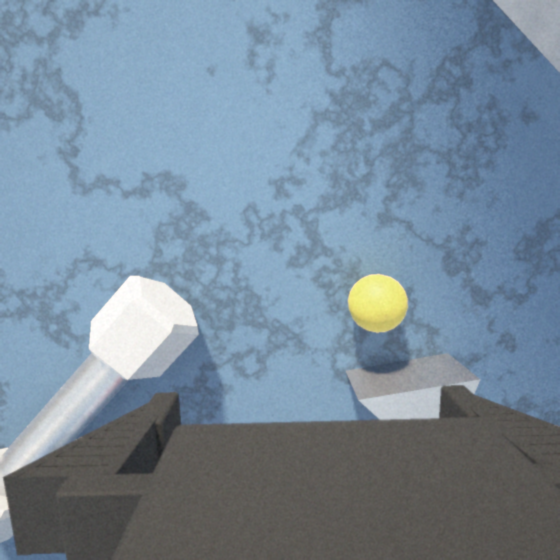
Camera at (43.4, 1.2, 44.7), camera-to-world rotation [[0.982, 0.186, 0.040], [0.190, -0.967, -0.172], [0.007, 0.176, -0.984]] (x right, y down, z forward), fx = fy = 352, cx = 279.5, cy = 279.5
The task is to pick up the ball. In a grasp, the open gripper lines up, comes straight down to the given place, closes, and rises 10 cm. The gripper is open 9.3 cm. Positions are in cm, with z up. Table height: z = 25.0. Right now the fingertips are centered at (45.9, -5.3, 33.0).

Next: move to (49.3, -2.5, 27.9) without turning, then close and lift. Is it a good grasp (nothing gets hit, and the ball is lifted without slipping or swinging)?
No.

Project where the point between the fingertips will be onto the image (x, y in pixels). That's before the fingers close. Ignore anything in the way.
(380, 313)

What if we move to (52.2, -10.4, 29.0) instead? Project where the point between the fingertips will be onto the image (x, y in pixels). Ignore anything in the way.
(405, 478)

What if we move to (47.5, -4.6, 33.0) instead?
(358, 398)

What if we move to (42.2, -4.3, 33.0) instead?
(212, 365)

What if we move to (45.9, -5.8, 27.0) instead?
(297, 356)

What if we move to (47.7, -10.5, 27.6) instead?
(314, 448)

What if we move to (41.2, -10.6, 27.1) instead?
(197, 422)

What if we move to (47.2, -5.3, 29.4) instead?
(330, 371)

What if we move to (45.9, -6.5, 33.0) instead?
(302, 439)
